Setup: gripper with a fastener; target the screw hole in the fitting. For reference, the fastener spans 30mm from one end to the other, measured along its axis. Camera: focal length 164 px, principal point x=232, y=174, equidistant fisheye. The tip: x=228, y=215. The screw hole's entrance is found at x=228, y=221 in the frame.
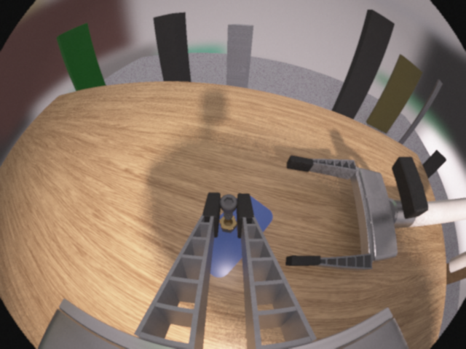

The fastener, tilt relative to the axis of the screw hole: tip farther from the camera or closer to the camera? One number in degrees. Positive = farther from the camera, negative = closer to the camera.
0
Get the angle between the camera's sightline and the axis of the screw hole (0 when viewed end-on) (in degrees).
18°
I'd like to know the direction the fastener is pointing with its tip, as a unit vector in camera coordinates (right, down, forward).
[-0.04, 0.57, 0.82]
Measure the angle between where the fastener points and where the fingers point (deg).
56°
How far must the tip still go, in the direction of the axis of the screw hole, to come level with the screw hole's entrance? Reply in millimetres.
Unclear from this far: probably 6 to 23 mm. A closer look would settle it.
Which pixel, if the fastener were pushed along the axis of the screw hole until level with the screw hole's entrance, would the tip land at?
x=228, y=221
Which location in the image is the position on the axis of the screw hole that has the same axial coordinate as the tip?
x=228, y=215
